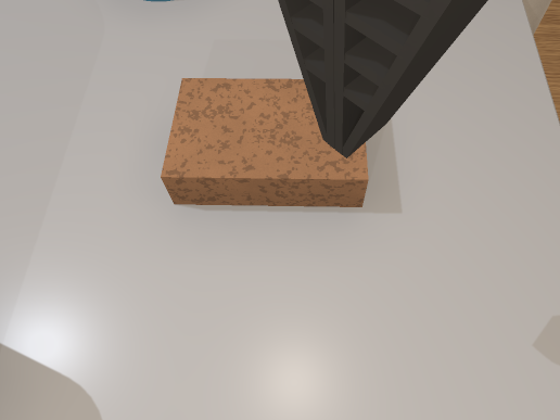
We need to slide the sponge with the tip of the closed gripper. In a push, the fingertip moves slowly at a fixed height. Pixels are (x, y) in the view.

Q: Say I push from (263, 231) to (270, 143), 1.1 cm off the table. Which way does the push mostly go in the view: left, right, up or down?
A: up

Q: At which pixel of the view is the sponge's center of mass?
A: (269, 140)

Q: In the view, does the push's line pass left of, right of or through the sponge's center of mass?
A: Through it

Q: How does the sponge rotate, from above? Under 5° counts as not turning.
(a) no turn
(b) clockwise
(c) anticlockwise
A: a
